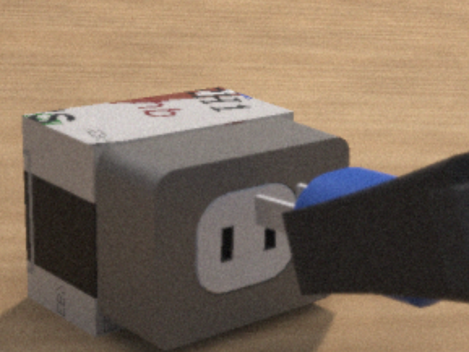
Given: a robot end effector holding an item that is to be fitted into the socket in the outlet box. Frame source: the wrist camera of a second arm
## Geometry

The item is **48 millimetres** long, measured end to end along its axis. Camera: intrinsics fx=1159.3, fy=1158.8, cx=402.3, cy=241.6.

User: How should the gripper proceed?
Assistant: Swing the item's back end 5.0° down in the image, pivoting on its leading end. Move the item 9.7 mm down in the image and 4.7 mm away from the camera. Then push it straight in.
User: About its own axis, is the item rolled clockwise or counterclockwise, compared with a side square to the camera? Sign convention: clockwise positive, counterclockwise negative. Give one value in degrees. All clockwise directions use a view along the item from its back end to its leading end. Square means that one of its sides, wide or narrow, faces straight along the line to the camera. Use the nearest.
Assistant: -22.6
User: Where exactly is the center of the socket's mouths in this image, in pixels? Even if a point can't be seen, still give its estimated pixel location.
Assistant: (249, 238)
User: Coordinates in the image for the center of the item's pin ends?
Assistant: (277, 203)
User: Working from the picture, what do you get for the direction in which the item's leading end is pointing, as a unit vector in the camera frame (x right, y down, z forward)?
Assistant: [-0.78, -0.22, 0.59]
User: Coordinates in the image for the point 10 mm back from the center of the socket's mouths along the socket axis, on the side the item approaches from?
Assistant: (278, 251)
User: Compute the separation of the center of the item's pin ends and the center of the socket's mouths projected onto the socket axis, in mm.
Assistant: 8.3 mm
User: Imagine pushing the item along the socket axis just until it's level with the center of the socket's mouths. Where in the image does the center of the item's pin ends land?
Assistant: (252, 193)
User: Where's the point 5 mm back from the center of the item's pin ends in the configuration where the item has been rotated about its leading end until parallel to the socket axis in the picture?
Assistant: (292, 209)
